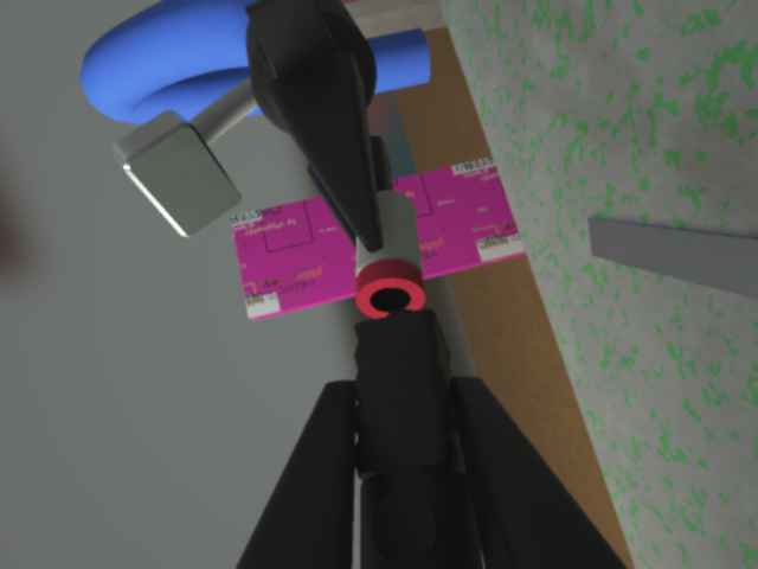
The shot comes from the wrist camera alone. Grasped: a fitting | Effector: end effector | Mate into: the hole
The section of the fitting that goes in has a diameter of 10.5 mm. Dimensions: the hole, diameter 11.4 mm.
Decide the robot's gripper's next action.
Shift the fitting 0.0031 m to the left and 0.0104 m away from the viewer. Then guide it straight in.
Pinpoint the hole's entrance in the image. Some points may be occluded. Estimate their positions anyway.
[390, 300]
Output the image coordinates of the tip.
[403, 321]
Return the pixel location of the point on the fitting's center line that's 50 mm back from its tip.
[420, 554]
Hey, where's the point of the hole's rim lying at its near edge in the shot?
[389, 287]
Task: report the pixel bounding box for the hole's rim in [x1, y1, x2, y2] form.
[370, 287, 410, 312]
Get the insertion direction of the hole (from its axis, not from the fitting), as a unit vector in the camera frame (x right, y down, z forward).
[-0.02, -0.76, 0.65]
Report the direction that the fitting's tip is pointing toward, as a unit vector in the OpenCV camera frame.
[-0.02, -0.76, 0.65]
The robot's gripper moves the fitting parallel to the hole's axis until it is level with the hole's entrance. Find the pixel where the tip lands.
[400, 276]
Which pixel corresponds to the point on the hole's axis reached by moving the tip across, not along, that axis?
[392, 344]
